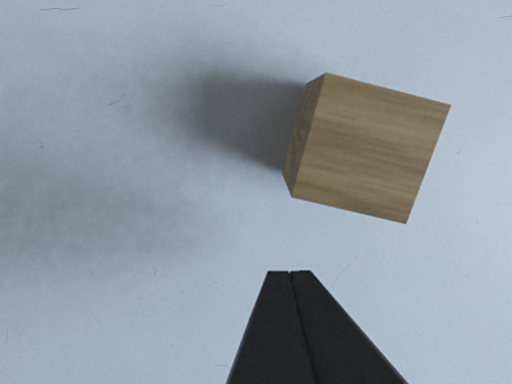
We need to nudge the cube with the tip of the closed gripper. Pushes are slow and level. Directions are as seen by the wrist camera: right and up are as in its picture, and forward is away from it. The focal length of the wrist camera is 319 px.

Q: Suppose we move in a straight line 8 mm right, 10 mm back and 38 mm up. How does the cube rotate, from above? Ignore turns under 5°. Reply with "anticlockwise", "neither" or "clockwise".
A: clockwise

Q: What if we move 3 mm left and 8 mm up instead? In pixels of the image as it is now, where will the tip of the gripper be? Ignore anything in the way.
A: (278, 252)
